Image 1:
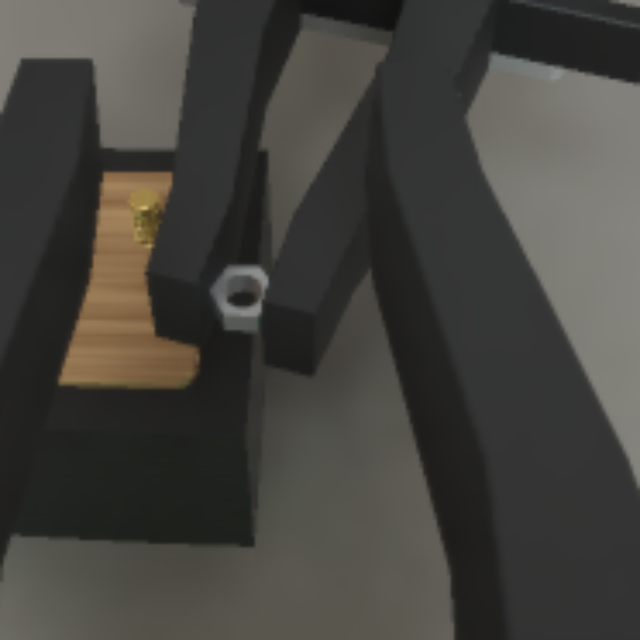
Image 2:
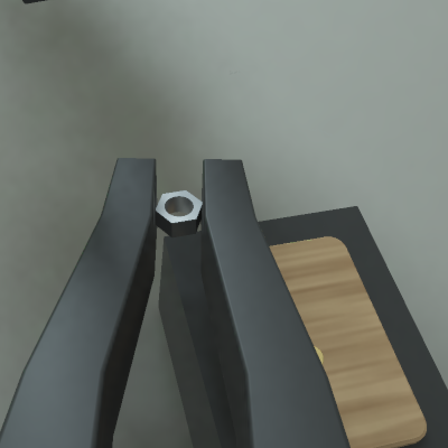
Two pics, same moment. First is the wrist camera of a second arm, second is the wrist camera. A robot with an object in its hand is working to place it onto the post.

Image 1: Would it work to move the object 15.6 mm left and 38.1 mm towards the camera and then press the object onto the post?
No. That move goes the wrong way. Swing the object's back end 9 degrees away from the camera, pivoting on its bottom. Shift the object 15.6 mm left and 38.1 mm away from the camera. Then push it straight on.
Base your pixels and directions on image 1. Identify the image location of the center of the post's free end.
(144, 198)
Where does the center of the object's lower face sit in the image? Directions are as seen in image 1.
(243, 307)
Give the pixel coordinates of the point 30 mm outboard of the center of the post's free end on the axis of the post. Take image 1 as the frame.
(127, 76)
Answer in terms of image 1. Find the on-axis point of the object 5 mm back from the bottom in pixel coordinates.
(242, 291)
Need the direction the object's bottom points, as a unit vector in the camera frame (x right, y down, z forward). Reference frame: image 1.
[0.04, 0.64, 0.77]
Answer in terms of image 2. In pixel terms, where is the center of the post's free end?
(310, 356)
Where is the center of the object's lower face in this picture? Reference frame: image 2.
(178, 221)
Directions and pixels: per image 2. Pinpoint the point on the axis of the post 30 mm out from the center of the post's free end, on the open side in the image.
(345, 285)
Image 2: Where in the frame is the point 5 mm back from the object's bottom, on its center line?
(179, 206)
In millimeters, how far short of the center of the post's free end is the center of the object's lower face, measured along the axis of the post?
8.5 mm
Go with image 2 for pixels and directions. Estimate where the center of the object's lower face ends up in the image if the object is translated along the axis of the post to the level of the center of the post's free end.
(176, 242)
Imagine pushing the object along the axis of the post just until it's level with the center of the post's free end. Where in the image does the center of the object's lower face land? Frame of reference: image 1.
(246, 340)
